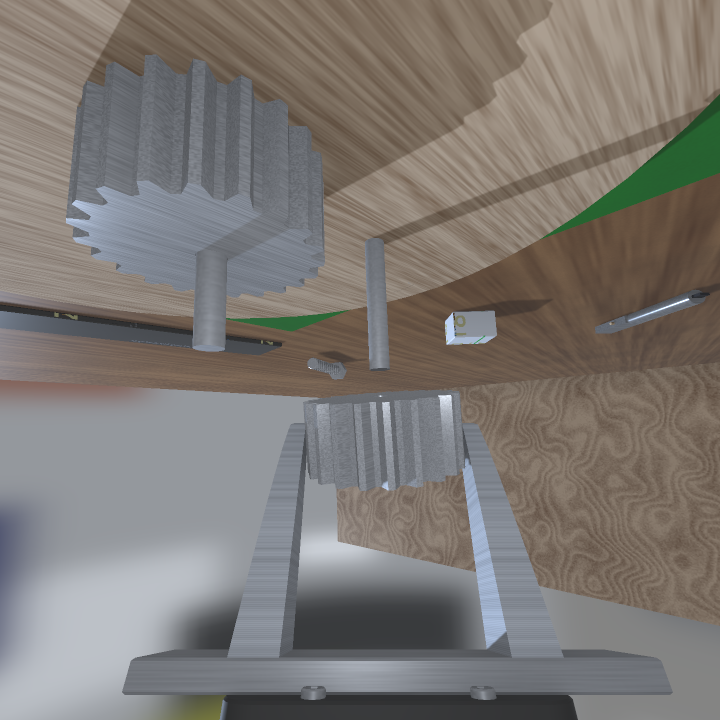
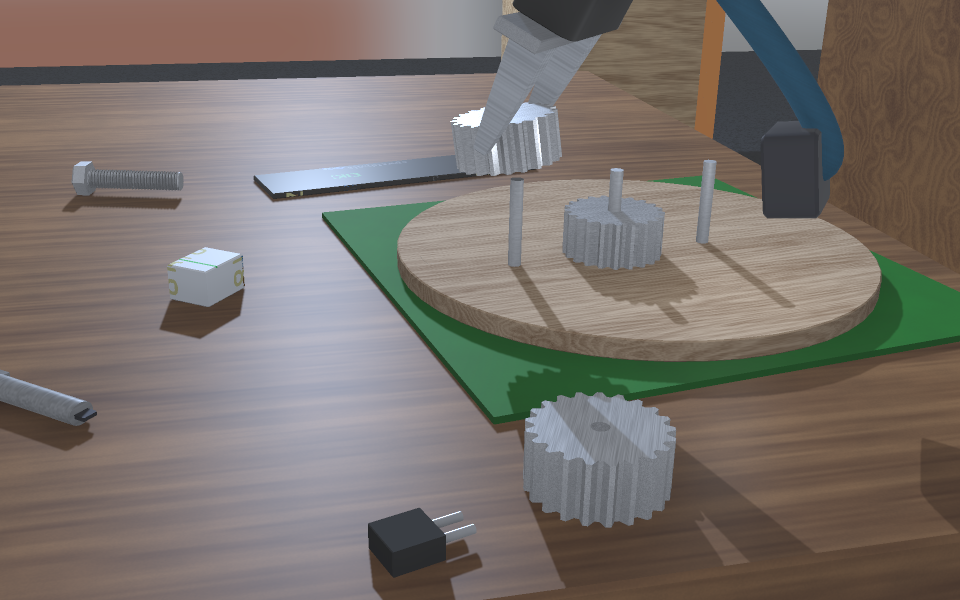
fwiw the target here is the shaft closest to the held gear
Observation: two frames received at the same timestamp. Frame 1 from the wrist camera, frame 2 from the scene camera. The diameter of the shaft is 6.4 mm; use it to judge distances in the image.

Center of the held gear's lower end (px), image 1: [380, 396]
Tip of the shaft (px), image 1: [379, 369]
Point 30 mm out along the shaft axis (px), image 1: [383, 466]
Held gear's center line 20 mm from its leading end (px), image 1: [384, 457]
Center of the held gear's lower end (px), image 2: [509, 161]
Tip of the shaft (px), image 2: [517, 179]
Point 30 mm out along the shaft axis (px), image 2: [519, 116]
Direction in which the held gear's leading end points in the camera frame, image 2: [0.13, 0.93, 0.35]
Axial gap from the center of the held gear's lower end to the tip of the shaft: 8.1 mm
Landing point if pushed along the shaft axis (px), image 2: [508, 178]
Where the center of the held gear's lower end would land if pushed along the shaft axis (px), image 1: [379, 371]

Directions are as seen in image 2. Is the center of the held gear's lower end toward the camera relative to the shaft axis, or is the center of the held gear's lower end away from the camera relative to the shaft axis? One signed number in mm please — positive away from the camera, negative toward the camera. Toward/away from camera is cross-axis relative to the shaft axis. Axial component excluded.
+1.4

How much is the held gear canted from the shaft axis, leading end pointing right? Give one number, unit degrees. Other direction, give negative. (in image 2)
+8

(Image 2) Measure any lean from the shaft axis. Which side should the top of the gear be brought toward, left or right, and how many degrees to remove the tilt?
Right, 8°

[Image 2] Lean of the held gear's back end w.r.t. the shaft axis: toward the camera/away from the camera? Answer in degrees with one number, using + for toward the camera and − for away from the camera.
-1

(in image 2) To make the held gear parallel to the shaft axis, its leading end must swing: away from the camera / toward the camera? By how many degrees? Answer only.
Away, 1°

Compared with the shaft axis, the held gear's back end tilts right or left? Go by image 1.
Right

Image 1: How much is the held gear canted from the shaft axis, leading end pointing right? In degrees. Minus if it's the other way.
-2

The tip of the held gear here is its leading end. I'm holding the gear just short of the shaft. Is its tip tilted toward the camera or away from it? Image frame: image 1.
Toward the camera.

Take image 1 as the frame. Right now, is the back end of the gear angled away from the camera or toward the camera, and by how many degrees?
Away from the camera, 8 degrees
